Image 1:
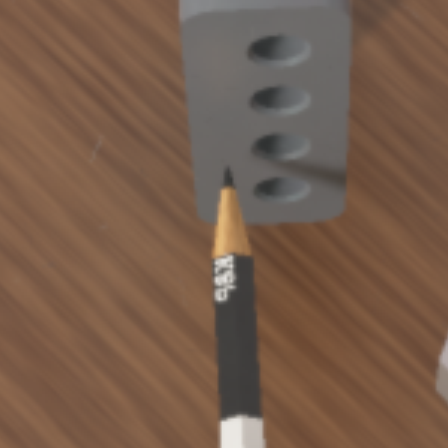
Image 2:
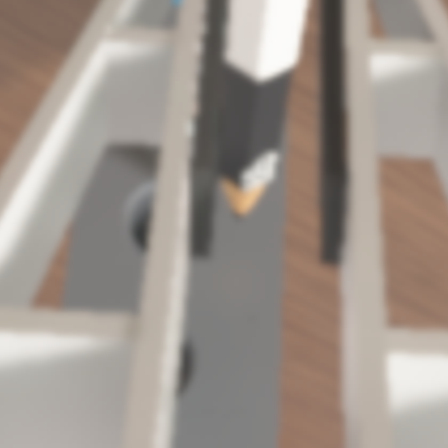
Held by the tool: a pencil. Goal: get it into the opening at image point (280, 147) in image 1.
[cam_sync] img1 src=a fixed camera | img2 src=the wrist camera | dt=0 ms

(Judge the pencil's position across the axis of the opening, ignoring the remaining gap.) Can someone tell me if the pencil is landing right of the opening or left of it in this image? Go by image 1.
It's landing left of it.
